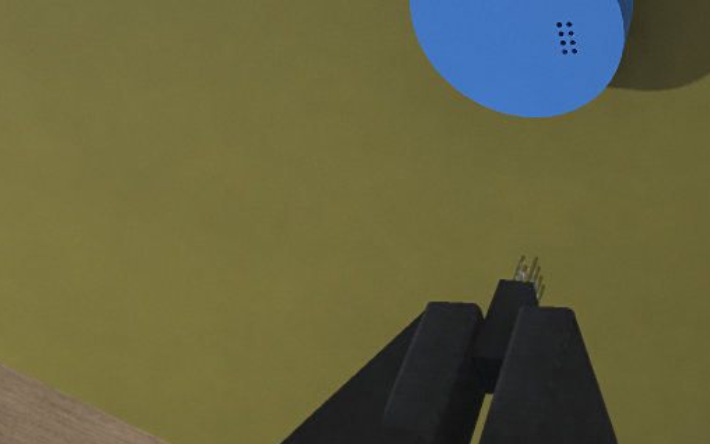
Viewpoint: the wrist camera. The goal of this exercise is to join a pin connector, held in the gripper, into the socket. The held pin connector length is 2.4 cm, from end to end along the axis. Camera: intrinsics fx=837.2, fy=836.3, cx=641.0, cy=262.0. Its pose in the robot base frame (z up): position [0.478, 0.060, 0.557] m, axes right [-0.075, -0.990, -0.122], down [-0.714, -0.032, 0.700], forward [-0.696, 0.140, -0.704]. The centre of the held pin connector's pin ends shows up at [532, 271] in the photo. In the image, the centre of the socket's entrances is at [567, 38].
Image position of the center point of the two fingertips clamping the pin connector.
[507, 334]
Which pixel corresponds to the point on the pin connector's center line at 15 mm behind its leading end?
[510, 335]
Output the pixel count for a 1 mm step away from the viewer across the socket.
3.4
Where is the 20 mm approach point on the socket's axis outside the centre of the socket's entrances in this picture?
[551, 81]
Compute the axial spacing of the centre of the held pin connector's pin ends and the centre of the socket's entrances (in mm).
82.6
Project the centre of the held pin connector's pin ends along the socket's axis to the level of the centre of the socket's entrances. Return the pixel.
[602, 42]
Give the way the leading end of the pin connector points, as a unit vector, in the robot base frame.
[0.03, -0.05, -1.00]
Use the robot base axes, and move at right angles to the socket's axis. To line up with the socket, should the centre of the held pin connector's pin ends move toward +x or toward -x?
+x
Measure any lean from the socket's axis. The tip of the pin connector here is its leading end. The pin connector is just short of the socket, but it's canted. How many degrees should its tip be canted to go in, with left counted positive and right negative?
+2°
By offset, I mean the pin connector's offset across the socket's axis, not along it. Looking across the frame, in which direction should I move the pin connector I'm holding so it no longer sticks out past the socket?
To the left.
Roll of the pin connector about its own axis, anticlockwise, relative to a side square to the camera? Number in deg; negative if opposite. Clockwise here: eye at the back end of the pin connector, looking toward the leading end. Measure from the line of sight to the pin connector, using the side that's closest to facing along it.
22
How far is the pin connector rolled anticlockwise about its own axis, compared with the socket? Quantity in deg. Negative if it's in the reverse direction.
-3
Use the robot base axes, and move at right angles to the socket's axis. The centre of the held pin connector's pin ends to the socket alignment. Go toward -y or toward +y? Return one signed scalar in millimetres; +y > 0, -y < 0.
8.9
